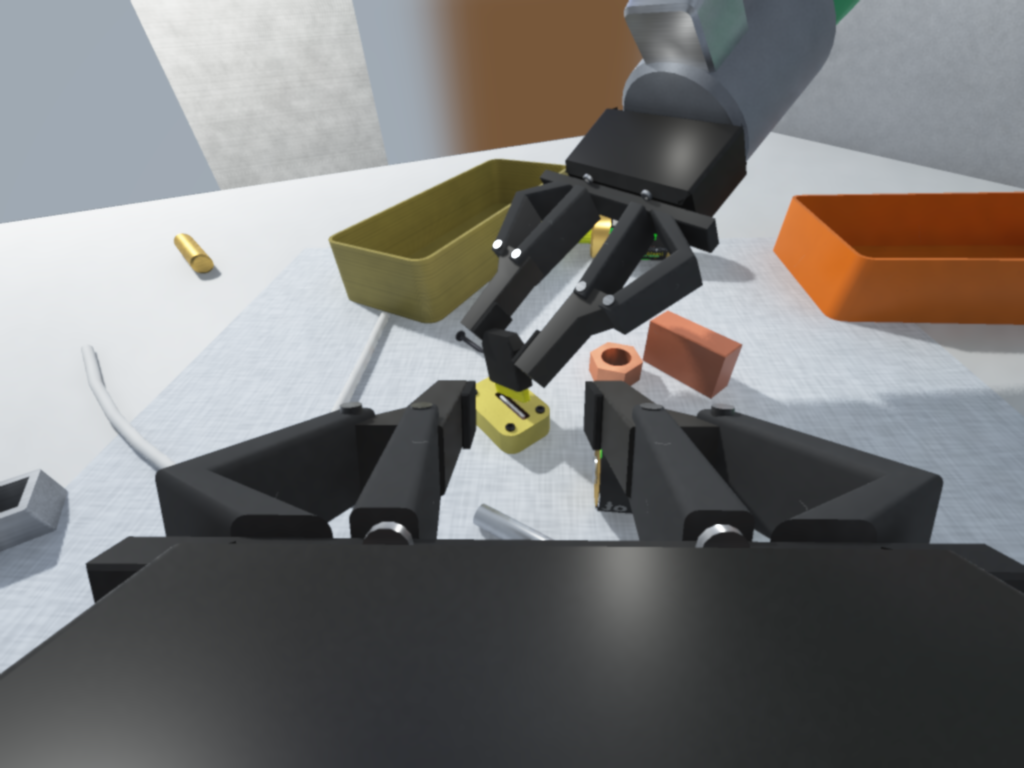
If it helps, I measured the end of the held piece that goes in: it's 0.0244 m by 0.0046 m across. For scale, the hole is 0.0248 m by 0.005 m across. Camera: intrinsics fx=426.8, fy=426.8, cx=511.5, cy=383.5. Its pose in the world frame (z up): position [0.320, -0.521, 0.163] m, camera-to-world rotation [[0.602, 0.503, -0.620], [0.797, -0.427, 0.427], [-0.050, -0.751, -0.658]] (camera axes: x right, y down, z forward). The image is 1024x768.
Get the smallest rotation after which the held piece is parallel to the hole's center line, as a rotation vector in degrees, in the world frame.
[5, 19, 0]

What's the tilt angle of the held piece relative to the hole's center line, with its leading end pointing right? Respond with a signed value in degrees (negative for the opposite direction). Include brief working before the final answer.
Leading end at (512, 395)
30 mm back along its center line: (501, 337)
If it were straight, that would be at (509, 346)
The difference has a component of 7.7 px left
At about 2.2 px/mm, that's 7.7 / 2.2 = 3.5 mm
Its upper end leans asin(3.5 / 30) = 7° that way, so its leading end points right
Answer: 7

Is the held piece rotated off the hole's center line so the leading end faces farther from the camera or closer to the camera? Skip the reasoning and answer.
closer

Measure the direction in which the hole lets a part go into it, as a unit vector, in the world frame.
[0.00, 0.00, -1.00]

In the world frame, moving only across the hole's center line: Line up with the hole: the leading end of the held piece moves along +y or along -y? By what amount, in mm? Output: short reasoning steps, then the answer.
Move right ≈ -0.8 mm, along [0.57, 0.82, 0.00]
Move farther from the camera ≈ 0.9 mm, along [-0.82, 0.57, 0.00]
y: -0.8 × 0.82 + 0.9 × 0.57 = -0.1 mm
Answer: -y, 0.1 mm

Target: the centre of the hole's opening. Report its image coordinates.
(511, 404)

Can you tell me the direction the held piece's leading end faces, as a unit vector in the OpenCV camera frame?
[0.18, 0.91, 0.38]

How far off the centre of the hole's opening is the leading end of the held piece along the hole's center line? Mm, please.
7.1 mm

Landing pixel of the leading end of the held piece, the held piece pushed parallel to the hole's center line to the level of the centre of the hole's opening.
(513, 405)
